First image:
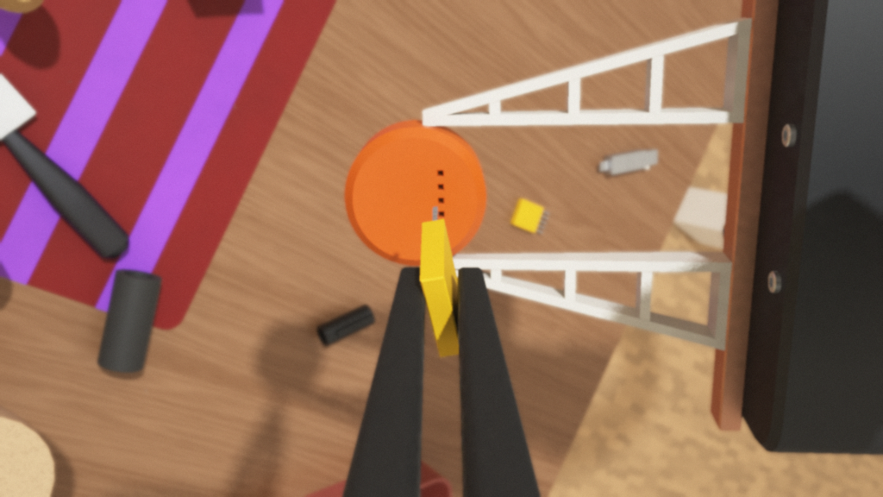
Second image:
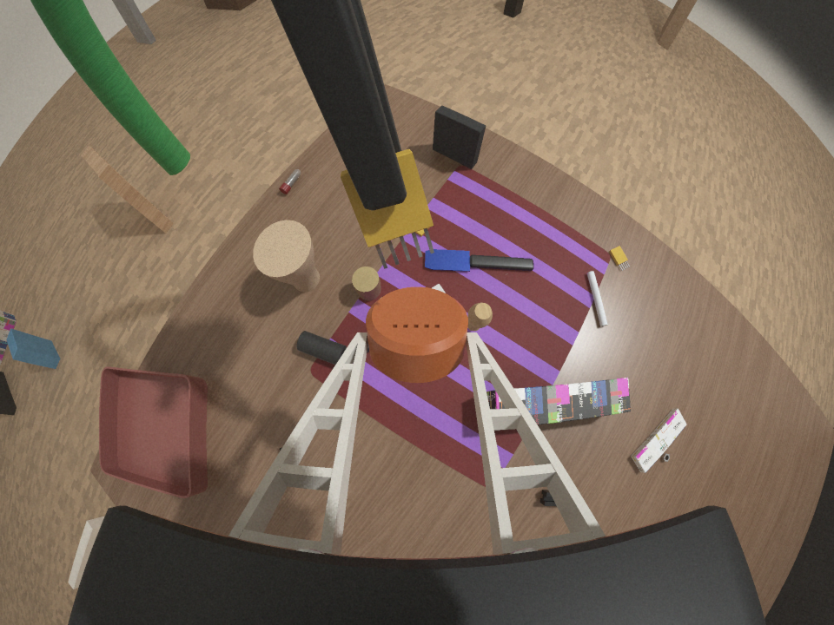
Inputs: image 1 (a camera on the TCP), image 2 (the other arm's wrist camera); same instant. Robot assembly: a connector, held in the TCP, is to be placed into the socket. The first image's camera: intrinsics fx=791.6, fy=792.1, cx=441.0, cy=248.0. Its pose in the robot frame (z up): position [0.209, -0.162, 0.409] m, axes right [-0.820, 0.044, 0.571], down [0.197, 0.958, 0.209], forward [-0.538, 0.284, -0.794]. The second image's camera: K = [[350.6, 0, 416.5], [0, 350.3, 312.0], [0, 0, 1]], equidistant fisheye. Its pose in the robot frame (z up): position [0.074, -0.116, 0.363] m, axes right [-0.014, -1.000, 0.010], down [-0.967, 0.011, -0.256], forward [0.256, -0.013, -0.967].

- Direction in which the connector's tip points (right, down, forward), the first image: [0.00, -0.53, 0.85]
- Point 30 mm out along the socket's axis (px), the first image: [439, 232]

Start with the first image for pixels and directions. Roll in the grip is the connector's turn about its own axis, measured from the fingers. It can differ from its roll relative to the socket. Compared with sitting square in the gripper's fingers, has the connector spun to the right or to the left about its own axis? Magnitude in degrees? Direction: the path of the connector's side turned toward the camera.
11° left

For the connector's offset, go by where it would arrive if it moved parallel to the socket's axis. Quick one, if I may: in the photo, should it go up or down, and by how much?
Up, 2 mm
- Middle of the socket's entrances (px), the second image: [415, 325]
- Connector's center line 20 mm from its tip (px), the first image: [441, 287]
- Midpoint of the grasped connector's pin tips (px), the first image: [441, 235]
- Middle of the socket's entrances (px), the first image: [441, 201]
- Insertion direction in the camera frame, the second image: [0.00, 0.77, 0.64]
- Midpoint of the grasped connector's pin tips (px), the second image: [409, 259]
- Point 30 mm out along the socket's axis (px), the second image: [415, 245]

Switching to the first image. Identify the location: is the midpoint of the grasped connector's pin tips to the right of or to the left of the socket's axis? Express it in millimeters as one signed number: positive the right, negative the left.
0

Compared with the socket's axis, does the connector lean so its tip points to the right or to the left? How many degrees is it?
1° left
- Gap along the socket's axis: 26 mm
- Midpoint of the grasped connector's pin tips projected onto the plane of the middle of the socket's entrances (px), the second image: [410, 326]

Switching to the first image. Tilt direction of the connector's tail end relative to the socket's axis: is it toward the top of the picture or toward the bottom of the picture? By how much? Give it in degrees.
15° down

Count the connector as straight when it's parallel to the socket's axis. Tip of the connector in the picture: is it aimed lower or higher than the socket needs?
higher

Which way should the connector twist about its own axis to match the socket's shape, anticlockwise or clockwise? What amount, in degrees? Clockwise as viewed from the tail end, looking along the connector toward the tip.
10° clockwise
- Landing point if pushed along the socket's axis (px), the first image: [442, 208]
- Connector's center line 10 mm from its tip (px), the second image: [398, 229]

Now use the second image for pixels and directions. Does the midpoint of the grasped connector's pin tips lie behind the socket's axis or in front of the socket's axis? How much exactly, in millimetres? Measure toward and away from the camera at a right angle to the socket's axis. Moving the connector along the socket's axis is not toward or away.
0 mm
